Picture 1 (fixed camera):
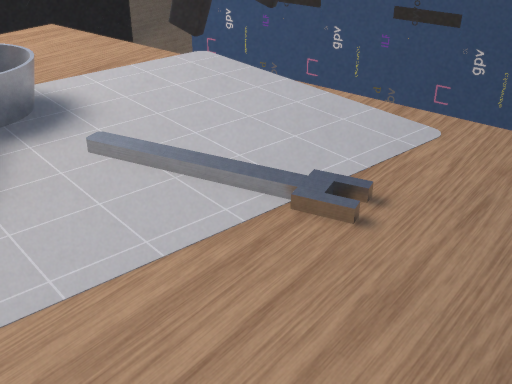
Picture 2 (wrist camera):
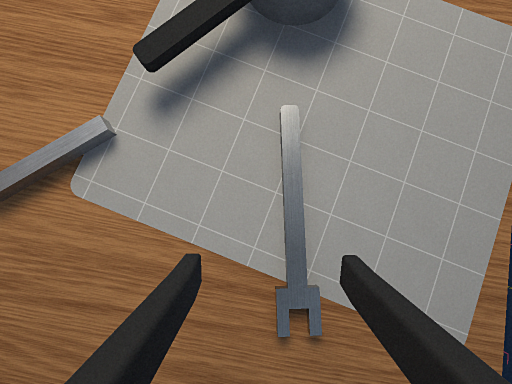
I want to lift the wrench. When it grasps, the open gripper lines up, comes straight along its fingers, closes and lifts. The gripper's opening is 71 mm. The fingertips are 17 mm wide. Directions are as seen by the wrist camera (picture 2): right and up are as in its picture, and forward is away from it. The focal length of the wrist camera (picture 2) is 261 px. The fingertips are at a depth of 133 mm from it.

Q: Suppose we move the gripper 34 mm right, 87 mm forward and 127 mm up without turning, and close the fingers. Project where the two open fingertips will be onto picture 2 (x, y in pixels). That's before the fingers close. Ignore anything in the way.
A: (263, 87) and (347, 89)

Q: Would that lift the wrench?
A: No.

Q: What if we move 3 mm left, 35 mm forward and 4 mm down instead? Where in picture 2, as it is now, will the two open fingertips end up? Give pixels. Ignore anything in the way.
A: (208, 258) and (319, 259)

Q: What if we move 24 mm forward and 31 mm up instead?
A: (209, 205) and (327, 206)

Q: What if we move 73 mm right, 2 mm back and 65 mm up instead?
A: (347, 139) and (487, 141)

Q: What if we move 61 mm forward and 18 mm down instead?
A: (218, 268) and (314, 269)
